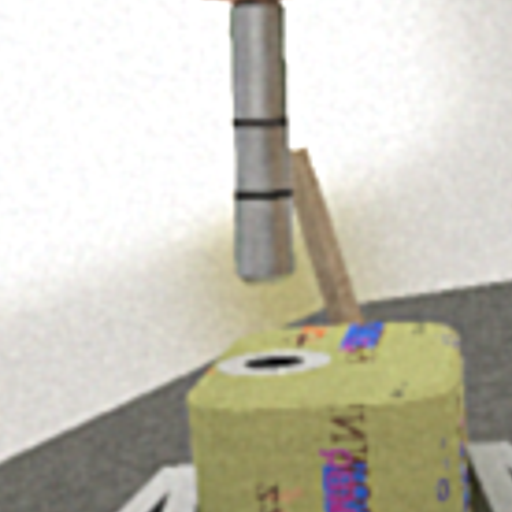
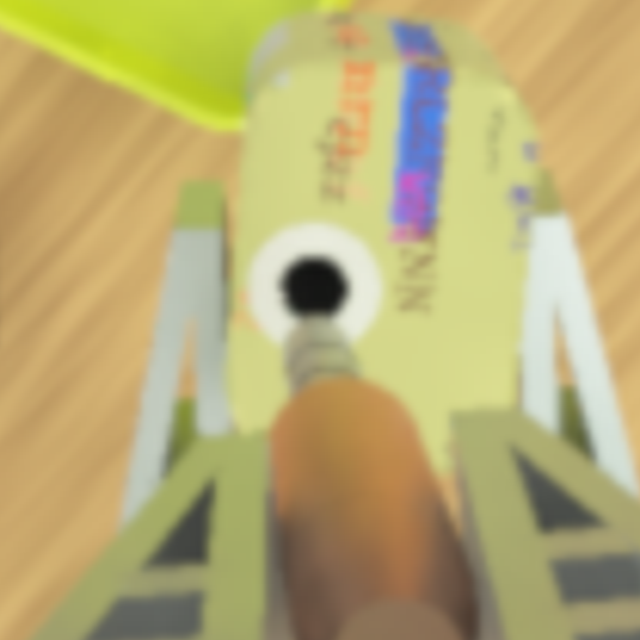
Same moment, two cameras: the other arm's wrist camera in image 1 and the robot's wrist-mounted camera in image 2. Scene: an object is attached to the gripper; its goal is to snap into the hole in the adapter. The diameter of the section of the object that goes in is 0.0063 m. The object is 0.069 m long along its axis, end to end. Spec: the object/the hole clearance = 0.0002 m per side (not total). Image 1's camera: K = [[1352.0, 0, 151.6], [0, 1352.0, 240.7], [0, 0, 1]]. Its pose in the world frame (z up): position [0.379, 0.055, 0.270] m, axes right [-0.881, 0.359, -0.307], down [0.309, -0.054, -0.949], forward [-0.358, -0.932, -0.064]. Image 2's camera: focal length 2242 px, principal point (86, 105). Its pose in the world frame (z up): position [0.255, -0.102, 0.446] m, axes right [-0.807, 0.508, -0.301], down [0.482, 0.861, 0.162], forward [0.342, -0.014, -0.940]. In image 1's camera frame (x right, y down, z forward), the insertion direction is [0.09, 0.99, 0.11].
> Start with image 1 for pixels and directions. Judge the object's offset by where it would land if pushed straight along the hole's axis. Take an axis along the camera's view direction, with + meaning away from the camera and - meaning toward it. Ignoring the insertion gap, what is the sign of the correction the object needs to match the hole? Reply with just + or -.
+
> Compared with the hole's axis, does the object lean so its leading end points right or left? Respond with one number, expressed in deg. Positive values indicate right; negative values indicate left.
-3
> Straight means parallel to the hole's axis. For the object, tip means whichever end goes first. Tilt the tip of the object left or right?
Right
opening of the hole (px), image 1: (273, 362)
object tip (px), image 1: (265, 281)
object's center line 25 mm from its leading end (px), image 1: (257, 46)
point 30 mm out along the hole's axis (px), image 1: (250, 89)
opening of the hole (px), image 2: (314, 288)
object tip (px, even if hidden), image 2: (316, 348)
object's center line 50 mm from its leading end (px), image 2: (368, 546)
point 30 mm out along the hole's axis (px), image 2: (319, 381)
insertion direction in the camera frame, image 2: [0.08, -0.17, 0.98]
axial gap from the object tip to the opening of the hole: 9.5 mm
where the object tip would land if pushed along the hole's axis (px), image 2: (314, 320)
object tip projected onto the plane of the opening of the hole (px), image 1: (272, 368)
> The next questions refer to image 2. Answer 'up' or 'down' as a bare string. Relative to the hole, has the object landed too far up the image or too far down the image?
down
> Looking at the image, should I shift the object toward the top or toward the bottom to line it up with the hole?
Shift it toward the top of the image.
